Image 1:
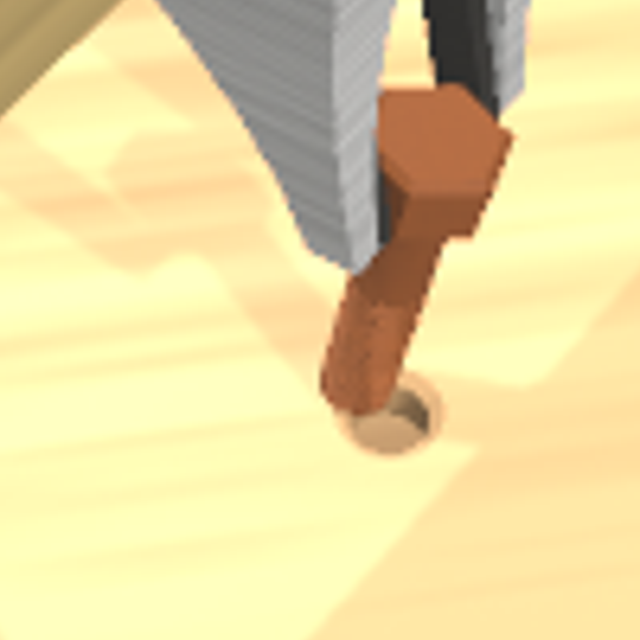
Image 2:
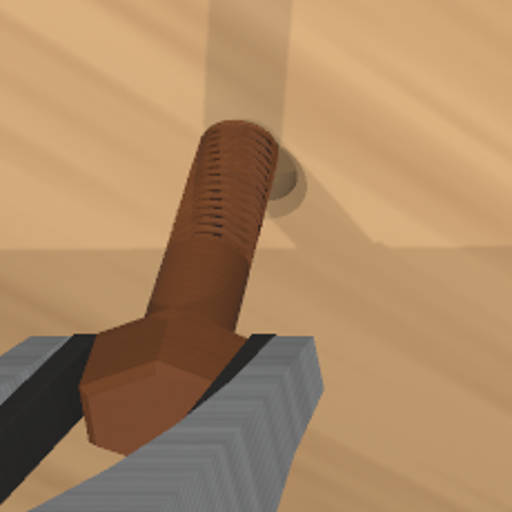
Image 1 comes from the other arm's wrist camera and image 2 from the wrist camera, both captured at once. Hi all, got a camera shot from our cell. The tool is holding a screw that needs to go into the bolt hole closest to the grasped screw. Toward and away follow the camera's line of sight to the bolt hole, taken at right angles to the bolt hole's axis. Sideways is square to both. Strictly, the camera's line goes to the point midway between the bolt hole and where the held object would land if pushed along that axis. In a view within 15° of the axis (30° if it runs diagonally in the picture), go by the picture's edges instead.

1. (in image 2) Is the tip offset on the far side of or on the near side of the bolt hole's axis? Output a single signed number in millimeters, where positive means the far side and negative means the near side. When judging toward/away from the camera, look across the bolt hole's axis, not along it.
-2.6
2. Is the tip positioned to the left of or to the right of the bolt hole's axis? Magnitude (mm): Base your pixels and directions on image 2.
Left, 2.0 mm
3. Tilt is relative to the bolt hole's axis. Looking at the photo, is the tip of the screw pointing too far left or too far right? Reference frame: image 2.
It's pointing too far left.
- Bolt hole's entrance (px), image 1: (389, 412)
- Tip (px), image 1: (355, 385)
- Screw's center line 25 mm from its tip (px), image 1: (423, 176)
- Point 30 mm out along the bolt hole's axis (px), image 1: (406, 167)
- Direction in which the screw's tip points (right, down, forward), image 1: [-0.11, 0.53, 0.84]
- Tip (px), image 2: (240, 147)
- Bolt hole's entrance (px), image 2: (253, 177)
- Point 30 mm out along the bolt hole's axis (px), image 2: (100, 434)
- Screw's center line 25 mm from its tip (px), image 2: (175, 374)
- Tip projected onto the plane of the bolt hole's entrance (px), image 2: (242, 143)
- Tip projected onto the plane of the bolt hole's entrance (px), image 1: (355, 389)
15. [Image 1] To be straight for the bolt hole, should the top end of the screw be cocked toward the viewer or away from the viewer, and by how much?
Toward the viewer, 3°
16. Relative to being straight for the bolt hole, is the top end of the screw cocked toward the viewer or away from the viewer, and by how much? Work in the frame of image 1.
Away from the viewer, 3°
